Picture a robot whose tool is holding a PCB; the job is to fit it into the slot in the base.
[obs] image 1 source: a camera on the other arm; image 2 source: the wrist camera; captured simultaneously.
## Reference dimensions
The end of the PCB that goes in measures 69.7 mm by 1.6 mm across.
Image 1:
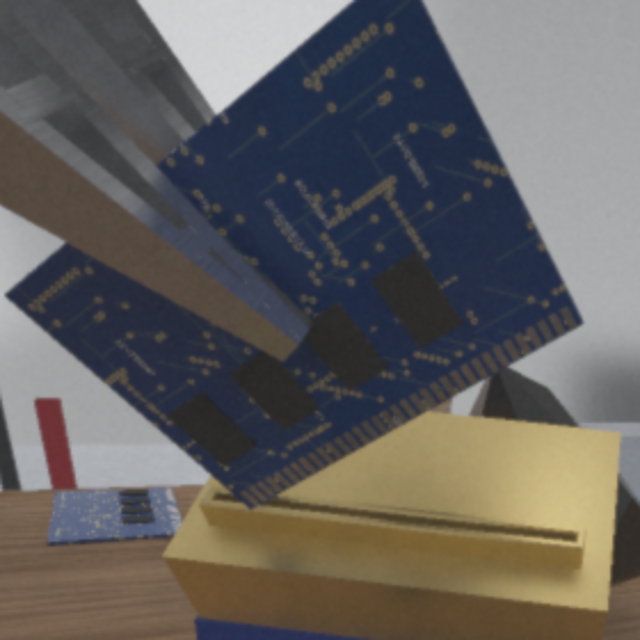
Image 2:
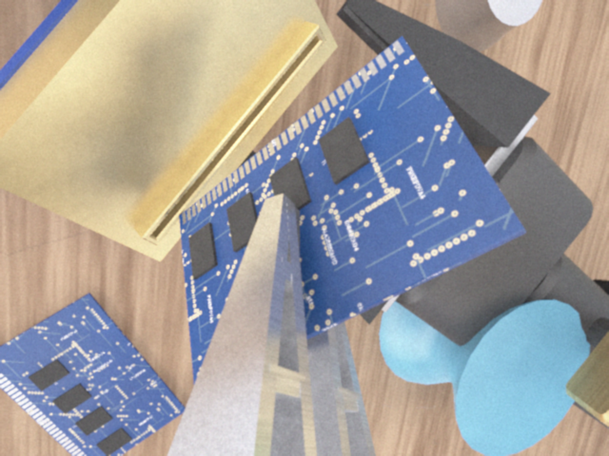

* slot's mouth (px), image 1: [391, 515]
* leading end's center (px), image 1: [401, 424]
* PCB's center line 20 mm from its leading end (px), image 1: [321, 325]
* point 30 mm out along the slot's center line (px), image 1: [366, 376]
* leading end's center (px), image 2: [274, 141]
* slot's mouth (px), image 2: [237, 136]
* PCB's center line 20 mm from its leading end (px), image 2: [293, 209]
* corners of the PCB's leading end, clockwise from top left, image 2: [182, 212], [395, 40], [399, 45], [186, 214]
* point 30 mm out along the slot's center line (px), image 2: [309, 182]
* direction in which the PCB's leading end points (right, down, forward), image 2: [-0.23, -0.82, 0.52]
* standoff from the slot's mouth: 18 mm
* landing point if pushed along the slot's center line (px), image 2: [234, 117]
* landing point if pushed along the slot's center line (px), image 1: [412, 499]
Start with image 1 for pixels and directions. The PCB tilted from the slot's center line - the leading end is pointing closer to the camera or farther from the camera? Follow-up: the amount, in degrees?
10.5° closer
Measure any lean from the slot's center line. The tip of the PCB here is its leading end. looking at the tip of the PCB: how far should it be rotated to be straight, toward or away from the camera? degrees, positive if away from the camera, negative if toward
+10.5°
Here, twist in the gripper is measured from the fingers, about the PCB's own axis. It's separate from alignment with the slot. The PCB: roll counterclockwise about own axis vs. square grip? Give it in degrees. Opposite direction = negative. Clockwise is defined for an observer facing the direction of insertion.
10.2
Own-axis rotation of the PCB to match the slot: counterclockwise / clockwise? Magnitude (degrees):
12.0° clockwise
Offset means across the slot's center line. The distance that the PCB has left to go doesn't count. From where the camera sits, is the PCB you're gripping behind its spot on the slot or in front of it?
Behind
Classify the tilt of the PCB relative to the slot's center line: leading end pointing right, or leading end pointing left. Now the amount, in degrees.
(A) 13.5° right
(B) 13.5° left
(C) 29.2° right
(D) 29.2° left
C
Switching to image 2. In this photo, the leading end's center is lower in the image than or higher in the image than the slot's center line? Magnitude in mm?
4 mm higher
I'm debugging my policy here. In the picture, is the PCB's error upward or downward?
Upward
